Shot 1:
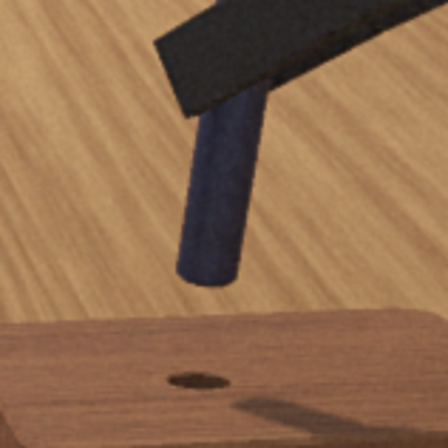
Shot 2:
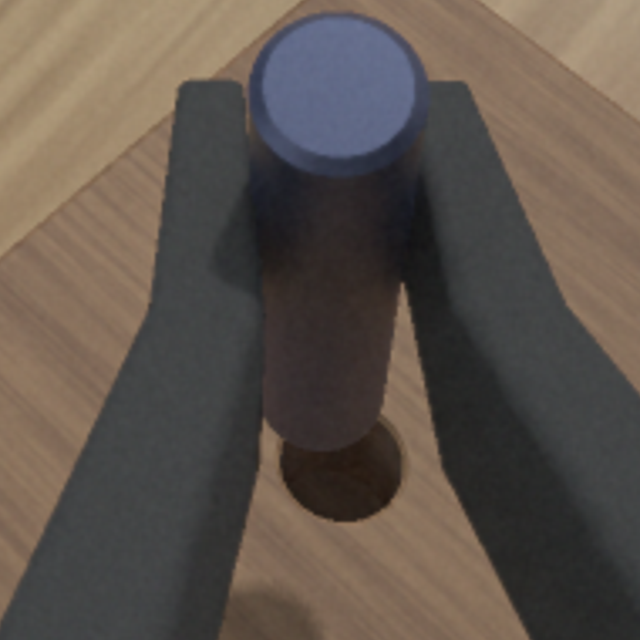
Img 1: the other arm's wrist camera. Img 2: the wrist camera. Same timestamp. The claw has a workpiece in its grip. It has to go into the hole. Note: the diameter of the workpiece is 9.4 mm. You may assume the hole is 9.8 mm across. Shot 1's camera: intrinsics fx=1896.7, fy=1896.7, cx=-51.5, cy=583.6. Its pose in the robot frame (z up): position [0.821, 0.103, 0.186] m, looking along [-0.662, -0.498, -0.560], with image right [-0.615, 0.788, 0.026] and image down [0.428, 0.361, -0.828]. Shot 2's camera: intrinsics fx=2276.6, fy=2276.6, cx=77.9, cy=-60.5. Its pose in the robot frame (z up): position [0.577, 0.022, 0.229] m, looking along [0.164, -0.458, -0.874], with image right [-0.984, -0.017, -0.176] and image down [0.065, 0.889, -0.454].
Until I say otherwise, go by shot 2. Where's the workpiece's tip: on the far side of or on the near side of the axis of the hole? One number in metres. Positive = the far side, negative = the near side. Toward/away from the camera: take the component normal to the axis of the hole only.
-0.0023
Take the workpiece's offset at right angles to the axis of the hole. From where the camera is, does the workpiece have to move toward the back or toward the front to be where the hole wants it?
back
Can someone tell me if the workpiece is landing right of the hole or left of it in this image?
It's landing left of it.
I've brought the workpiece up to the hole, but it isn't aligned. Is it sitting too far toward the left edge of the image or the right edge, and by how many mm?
The left edge, 2.5 mm
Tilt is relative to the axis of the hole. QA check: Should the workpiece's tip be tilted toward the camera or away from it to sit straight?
The tip should be tilted 9° toward the camera.
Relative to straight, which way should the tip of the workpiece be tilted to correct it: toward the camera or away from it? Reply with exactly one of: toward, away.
toward
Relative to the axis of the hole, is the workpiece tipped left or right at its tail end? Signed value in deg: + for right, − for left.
-1
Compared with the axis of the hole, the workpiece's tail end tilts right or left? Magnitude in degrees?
1 degree left
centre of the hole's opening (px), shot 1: (200, 380)
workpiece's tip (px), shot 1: (205, 278)
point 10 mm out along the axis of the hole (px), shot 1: (203, 316)
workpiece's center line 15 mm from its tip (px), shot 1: (221, 181)
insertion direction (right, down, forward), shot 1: [0.01, 0.93, 0.37]
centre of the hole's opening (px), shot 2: (341, 461)
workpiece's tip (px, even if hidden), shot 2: (319, 390)
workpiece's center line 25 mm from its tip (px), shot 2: (326, 278)
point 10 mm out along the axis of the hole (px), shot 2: (351, 407)
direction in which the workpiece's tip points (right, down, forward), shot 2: [0.08, 0.46, 0.88]
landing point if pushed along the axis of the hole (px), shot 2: (305, 482)
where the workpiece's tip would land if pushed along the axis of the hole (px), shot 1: (200, 386)
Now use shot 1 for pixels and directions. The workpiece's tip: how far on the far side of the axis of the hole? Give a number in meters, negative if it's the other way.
-0.0035
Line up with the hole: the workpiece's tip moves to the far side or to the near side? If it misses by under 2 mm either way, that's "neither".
far side
